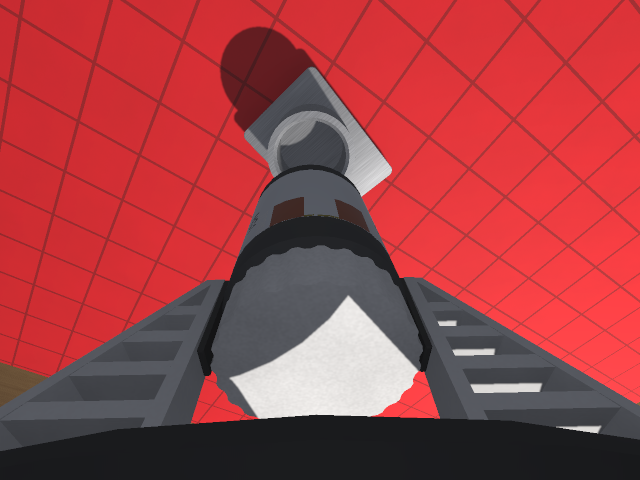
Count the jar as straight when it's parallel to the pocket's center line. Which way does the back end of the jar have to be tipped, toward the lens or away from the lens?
Away from the lens

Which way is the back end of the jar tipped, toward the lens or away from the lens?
Toward the lens
